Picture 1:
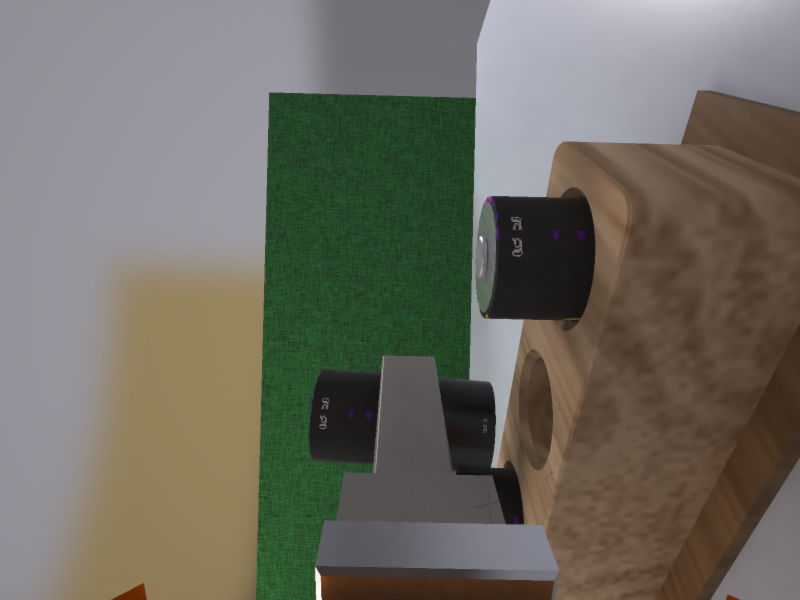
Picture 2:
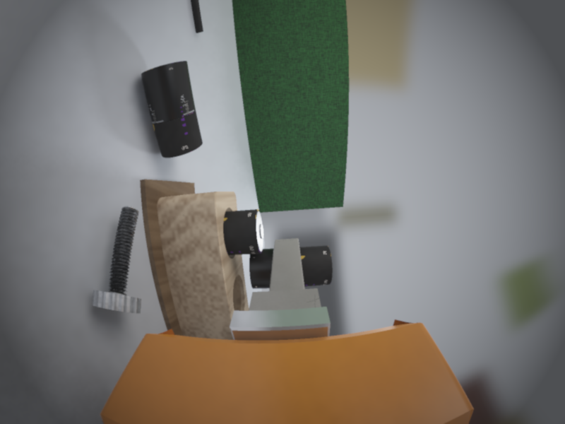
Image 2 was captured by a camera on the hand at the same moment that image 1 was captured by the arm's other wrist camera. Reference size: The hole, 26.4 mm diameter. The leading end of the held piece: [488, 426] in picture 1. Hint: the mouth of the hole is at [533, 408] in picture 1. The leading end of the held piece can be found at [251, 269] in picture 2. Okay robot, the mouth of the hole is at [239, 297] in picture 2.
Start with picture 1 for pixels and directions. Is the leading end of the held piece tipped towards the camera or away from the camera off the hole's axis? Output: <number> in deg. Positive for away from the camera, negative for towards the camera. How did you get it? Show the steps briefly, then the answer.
If it were straight, the held piece would be seen about 79° from end-on
It's seen about 80° from end-on
Its back end leans 80 - 79 = 1° away from the camera, so its leading end points towards the camera
Answer: -1

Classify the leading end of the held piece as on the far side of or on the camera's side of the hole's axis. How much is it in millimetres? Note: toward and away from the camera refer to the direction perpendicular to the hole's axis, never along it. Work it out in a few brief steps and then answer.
Picture 1: leading end at [488, 426], hole at [533, 408]
Picture 2: leading end at [251, 269], hole at [239, 297]
Let g be the gap along the axis, d the offset away from picture 1's camera, and s the offset downward in picture 1
s ≈ 5.1 mm
In picture 1 it looks 13.1 mm out along the axis: 0.96 g + 0.27 d - 0.01 s = 13.1
In picture 2 it looks -18.8 mm across the axis (down is positive): -0.94 d - 0.34 s = -18.8
Solving: g = 8.6 mm, d = 18.2 mm
Answer: Far side, 18.2 mm

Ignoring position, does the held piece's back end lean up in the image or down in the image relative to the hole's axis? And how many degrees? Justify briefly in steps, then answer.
Leading end at [488, 426]
50 mm back along its center line: [317, 413]
If it were straight, that would be at [316, 422]
The difference has a component of 9.1 px up in the image
At about 3.53 px/mm, that's 9.1 / 3.53 = 2.6 mm
Its back end leans asin(2.6 / 50) = 3° that way, so its leading end points down in the image
Answer: Up, 3 degrees

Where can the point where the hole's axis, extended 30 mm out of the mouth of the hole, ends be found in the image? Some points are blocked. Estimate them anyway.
[417, 405]

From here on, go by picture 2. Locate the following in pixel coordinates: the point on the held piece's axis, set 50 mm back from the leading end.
[328, 264]

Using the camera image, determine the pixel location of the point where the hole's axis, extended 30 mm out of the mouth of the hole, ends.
[286, 296]

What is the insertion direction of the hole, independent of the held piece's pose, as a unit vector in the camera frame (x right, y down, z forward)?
[-1.00, 0.07, 0.02]

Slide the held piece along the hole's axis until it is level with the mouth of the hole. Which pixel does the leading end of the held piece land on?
[239, 269]

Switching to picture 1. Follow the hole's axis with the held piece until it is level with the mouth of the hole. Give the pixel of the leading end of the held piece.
[517, 427]
